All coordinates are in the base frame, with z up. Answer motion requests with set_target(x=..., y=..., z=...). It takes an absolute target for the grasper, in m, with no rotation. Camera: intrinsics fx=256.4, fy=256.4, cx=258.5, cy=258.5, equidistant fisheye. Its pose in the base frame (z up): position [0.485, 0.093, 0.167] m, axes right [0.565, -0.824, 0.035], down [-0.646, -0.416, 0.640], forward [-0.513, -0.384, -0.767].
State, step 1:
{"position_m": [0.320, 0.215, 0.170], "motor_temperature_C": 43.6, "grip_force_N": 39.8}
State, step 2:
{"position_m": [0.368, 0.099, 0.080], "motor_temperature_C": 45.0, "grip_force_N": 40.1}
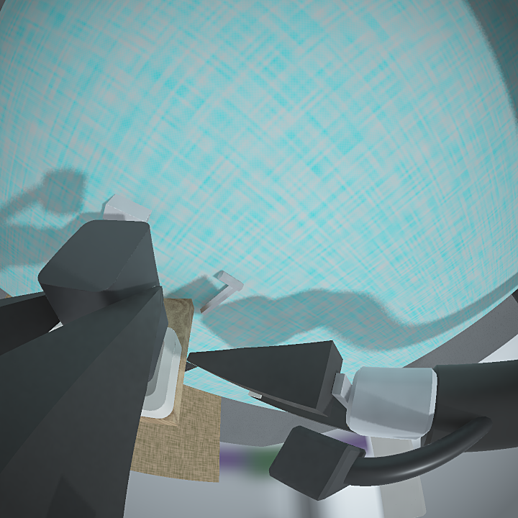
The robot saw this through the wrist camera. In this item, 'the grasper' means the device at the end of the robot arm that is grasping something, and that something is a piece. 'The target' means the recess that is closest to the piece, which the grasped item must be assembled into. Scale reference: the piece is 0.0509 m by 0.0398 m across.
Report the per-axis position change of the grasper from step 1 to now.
[0.048, -0.116, -0.090]
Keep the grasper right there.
set_target(x=0.368, y=0.099, z=0.080)
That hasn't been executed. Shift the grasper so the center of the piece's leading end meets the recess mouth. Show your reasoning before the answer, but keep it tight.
Now at [0.368, 0.099, 0.080]
Move by [-0.044, -0.010, -0.007]
x: 0.368 - 0.044 = 0.324
y: 0.099 - 0.010 = 0.089
z: 0.080 - 0.007 = 0.073
So: set_target(x=0.324, y=0.089, z=0.073)
